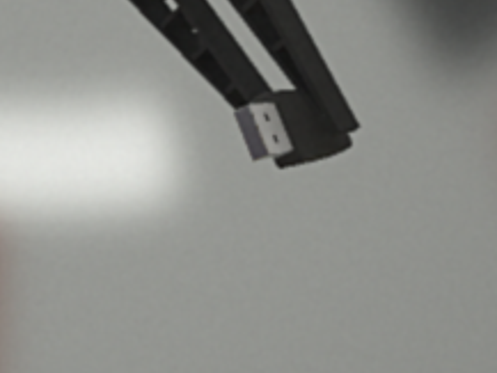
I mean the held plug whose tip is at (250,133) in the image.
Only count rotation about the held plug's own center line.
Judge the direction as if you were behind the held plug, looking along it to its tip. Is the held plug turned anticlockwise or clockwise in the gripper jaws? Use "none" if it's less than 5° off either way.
anticlockwise
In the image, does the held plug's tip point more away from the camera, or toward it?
toward
